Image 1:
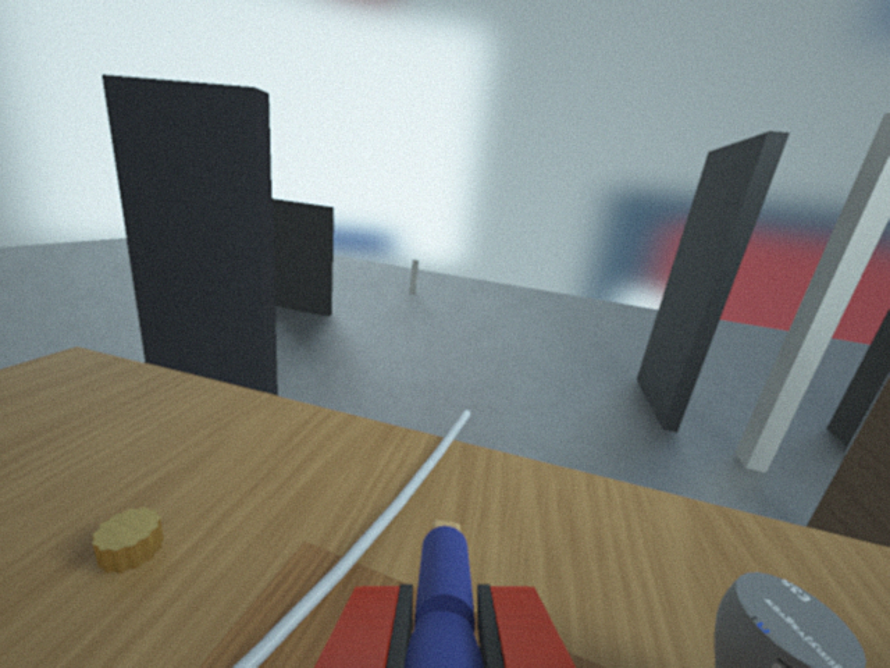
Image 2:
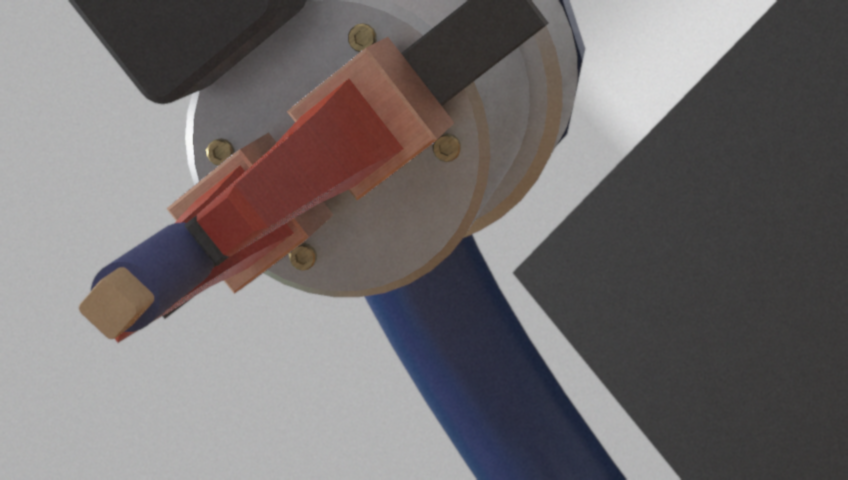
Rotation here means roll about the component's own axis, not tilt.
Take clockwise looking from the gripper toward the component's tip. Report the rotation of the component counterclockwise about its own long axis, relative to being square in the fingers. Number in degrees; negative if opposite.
-9

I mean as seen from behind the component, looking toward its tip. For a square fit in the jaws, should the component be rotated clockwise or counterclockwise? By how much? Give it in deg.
Counterclockwise, 9°

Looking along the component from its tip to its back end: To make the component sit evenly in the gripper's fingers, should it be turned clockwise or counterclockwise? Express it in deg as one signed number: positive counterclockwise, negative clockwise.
-9
